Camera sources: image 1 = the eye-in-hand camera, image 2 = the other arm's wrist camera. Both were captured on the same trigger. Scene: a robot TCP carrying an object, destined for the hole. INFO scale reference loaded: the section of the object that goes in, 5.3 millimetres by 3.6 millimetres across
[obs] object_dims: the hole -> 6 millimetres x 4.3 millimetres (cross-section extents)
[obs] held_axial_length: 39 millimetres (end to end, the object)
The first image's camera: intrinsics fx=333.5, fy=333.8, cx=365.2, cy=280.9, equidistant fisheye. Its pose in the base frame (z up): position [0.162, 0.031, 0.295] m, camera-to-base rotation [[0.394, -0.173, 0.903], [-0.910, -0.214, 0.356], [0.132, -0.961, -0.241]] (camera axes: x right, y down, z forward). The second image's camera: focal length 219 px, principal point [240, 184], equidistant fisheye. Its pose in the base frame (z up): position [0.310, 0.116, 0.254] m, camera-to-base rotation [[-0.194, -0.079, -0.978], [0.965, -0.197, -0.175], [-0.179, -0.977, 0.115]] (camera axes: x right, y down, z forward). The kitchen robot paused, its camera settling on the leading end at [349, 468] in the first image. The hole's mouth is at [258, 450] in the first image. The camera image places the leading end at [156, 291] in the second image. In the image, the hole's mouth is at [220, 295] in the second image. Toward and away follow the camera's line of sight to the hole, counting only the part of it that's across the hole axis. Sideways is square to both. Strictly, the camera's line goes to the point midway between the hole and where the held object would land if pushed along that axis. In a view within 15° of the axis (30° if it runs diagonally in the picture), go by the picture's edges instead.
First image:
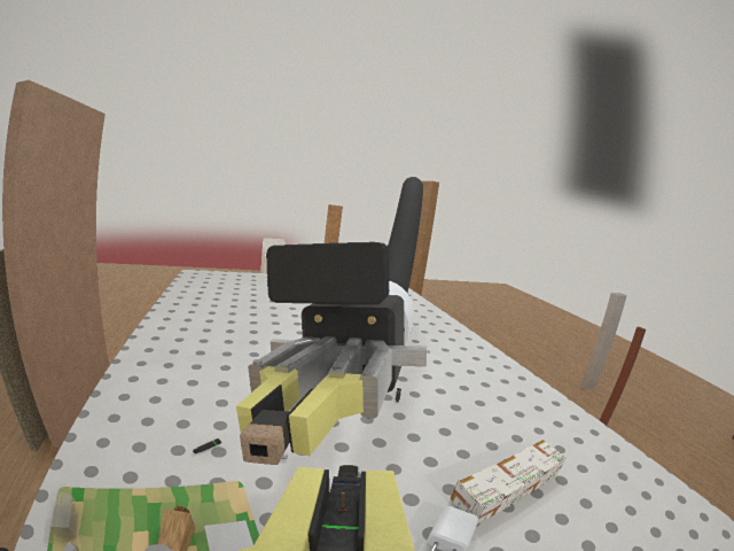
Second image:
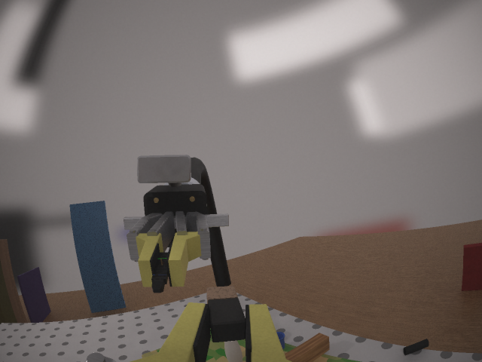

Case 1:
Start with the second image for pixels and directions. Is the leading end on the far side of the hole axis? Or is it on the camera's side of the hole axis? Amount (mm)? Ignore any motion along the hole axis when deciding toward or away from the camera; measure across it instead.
Far side, 3.7 mm
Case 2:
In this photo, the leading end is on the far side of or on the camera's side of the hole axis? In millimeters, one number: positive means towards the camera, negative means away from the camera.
-3.7
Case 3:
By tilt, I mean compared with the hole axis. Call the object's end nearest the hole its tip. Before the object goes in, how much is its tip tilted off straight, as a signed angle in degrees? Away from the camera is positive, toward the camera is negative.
+2°
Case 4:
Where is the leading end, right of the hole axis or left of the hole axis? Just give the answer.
Left
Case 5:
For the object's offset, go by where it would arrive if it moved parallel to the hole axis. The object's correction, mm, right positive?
28.8 mm
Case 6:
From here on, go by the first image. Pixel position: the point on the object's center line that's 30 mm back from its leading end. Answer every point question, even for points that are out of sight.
[340, 531]
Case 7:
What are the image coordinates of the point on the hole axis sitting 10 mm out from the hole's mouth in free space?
[248, 465]
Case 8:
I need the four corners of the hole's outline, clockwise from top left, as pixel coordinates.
[248, 443], [266, 445], [268, 457], [250, 455]
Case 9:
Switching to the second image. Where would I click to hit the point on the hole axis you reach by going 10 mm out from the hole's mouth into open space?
[218, 284]
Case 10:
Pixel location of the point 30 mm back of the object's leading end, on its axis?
[164, 261]
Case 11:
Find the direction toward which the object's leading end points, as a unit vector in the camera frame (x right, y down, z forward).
[0.20, 0.15, -0.97]
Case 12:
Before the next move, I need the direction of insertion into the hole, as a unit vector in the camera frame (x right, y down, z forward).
[0.20, 0.12, -0.97]
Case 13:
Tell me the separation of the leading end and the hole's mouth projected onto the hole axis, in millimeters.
6.1 mm
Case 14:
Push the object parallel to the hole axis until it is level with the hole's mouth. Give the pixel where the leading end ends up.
[155, 298]
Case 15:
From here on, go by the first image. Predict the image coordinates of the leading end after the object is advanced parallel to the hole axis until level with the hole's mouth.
[350, 458]
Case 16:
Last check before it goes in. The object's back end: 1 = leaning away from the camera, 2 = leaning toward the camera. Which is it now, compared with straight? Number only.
2
